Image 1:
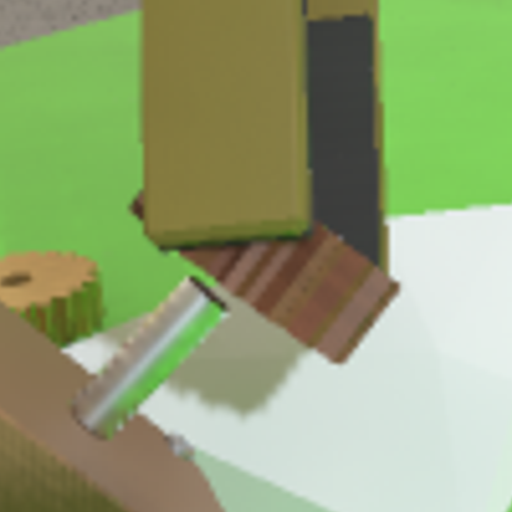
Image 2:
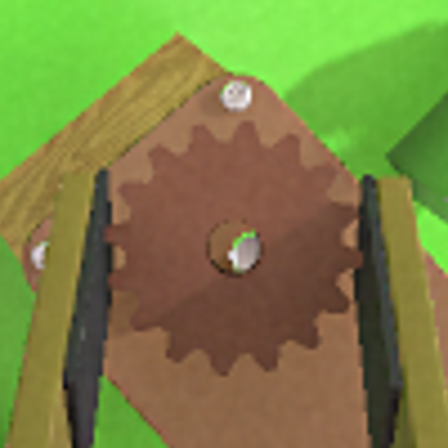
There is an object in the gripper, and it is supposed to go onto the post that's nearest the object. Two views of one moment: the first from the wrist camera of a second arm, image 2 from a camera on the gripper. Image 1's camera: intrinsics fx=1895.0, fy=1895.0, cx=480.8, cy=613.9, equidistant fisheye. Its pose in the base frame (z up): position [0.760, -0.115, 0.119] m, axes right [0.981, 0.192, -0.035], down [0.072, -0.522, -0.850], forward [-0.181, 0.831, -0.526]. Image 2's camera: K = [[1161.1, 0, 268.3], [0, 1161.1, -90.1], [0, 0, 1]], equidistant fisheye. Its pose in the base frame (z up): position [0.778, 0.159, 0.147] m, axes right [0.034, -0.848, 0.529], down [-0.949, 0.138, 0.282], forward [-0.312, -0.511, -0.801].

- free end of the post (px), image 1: [210, 291]
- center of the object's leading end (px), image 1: [235, 286]
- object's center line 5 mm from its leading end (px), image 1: [259, 254]
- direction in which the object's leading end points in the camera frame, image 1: [-0.61, 0.79, 0.12]
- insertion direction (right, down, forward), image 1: [-0.70, 0.71, 0.12]
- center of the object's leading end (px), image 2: [234, 246]
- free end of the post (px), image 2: [255, 255]
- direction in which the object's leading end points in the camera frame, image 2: [-0.03, 0.27, 0.96]
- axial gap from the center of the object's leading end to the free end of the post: 0.0022 m
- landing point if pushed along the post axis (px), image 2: [234, 248]
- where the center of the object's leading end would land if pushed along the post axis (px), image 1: [223, 299]
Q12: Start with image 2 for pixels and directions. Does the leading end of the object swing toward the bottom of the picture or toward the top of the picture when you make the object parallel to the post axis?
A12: down
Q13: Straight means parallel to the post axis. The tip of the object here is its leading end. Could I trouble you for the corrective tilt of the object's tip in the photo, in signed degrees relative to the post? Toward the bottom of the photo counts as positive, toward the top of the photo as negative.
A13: +7°
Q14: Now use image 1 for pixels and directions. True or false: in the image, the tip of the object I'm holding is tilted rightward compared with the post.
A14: True
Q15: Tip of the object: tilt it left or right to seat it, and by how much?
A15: Left by 7°
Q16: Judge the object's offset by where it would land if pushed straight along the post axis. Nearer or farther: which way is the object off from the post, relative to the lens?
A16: Farther
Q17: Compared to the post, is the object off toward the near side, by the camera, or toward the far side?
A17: Toward the far side, 2.5 mm.
